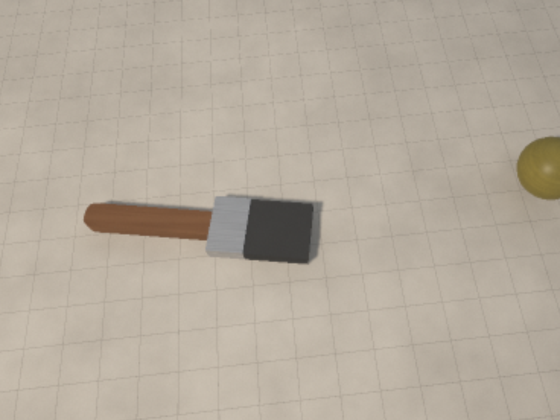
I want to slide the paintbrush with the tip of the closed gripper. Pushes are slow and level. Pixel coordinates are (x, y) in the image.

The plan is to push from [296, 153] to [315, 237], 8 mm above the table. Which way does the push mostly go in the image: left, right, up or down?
down

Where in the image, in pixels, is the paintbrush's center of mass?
[216, 226]

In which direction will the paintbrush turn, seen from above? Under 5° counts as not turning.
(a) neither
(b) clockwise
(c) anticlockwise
b
